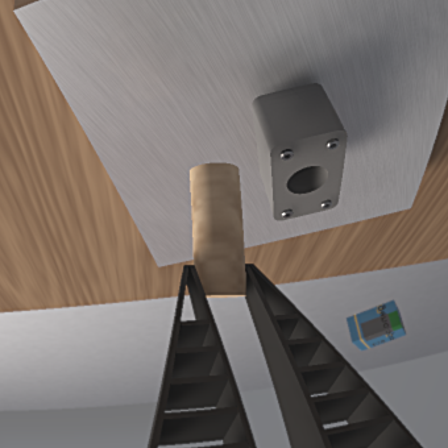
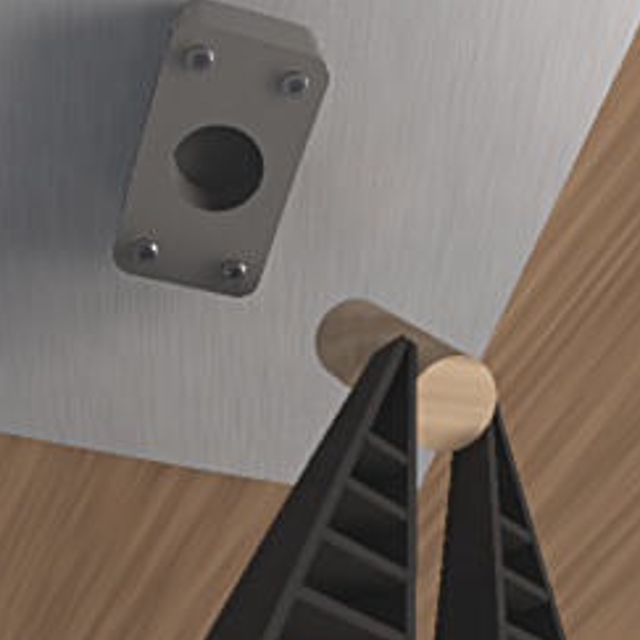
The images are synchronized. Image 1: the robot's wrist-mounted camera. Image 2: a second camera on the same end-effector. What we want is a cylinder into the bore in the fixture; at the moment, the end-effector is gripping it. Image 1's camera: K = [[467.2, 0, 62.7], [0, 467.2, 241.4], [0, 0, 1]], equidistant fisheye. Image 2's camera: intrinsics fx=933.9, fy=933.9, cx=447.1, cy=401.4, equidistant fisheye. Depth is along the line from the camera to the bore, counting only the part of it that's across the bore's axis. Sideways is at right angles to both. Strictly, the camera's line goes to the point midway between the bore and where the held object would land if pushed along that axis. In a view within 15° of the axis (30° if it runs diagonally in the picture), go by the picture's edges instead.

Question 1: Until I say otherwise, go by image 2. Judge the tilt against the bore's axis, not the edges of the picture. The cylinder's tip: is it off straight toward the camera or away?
Away, by 13°.
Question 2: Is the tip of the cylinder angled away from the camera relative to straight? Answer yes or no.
yes
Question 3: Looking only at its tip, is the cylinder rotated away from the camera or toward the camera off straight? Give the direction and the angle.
Away from the camera, 13°
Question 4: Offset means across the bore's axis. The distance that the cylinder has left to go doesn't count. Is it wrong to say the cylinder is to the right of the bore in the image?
No
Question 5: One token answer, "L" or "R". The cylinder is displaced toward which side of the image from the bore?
R
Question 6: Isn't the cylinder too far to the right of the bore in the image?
Yes
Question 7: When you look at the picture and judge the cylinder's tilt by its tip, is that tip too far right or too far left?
The tip is too far left.
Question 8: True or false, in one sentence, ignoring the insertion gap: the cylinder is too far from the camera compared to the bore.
True, it is too far from the camera.
